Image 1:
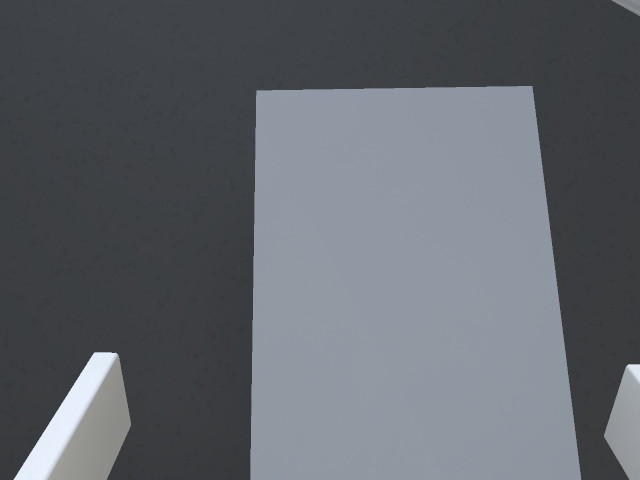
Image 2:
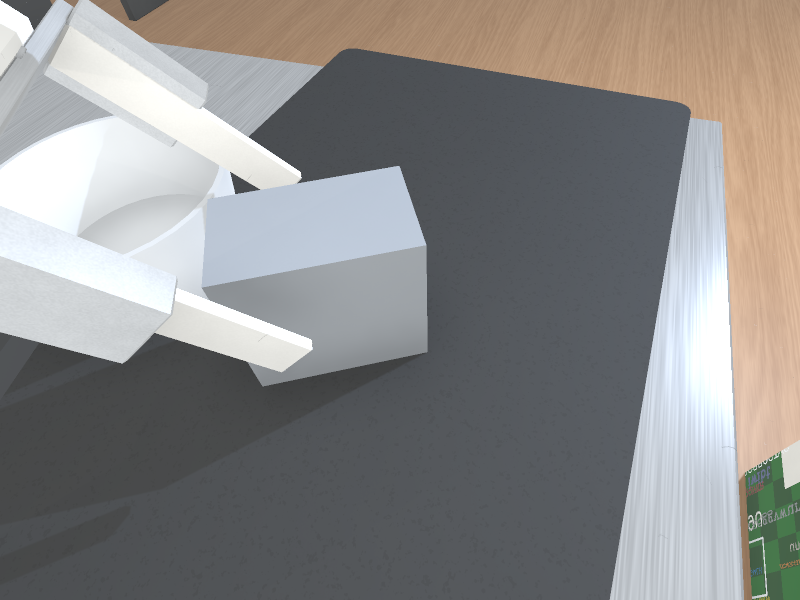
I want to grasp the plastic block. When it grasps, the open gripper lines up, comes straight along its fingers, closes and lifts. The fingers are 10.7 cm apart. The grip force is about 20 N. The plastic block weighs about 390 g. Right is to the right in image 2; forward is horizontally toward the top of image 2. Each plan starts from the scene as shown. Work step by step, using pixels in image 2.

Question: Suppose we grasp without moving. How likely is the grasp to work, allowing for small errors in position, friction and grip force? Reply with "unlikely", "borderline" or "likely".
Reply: Open fingertips: (291, 190) and (298, 351)
Their height above the table: 5.8 cm
Way in: clear.
The fingers overlap it by 4.3 cm from their tips.
Width at the pads: 5.5 cm
Once gripped, the pads press on it head-on.
Weight: about 390 g
Center of mass: (327, 282)
The pads can hold that.
Answer: likely

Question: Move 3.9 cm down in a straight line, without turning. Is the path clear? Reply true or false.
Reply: Path of the gripper's tip: (294, 259) to (310, 307)
Height above the table: 5.8 cm to 1.9 cm
After 2.3 cm, a finger hits the pan at (218, 183).
Answer: false

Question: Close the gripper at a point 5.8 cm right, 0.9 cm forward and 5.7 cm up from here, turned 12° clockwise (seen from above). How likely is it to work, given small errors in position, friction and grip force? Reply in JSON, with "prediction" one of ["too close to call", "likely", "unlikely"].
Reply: Open fingertips: (402, 236) and (411, 75)
Their height above the table: 11.5 cm
Way in: clear.
Between the pads: nothing. They close 3.5 cm to the side of it.
Answer: {"prediction": "unlikely"}

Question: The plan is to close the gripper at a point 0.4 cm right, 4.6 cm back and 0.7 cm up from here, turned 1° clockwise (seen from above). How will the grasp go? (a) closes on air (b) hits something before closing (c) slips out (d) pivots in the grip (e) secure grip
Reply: Open fingertips: (285, 239) and (284, 453)
Their height above the table: 6.5 cm
Way in: a finger hits the plastic block at (209, 214).
Answer: b

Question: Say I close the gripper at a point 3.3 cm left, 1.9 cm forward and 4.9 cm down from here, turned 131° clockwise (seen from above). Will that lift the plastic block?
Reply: Open fingertips: (200, 261) and (334, 329)
Their height above the table: 0.9 cm
Way in: a finger hits the plastic block at (378, 170).
Answer: No

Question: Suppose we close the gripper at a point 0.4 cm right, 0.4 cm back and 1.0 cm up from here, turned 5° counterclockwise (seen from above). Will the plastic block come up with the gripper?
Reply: Open fingertips: (284, 181) and (311, 344)
Their height above the table: 6.8 cm
Way in: clear.
The fingers overlap it by 3.1 cm from their tips.
Width at the pads: 5.6 cm
Once gripped, the pads press on it head-on.
Weight: about 390 g
Center of mass: (327, 282)
The pads can hold that.
Answer: Yes.

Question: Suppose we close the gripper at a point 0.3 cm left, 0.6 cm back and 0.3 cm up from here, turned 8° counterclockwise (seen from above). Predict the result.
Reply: Open fingertips: (270, 196) and (304, 357)
Their height above the table: 6.1 cm
Way in: clear.
The fingers overlap it by 3.8 cm from their tips.
Width at the pads: 5.7 cm
Once gripped, the pads press on it head-on.
Weight: about 390 g
Center of mass: (327, 282)
The pads can hold that.
Answer: It's held firmly, and lifts cleanly.

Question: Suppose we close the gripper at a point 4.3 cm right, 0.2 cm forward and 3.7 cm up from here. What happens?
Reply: Open fingertips: (360, 125) and (394, 289)
Their height above the table: 9.5 cm
Way in: clear.
Between the pads: nothing. They close 0.4 cm short of it.
Answer: The fingers miss it, and close on air.
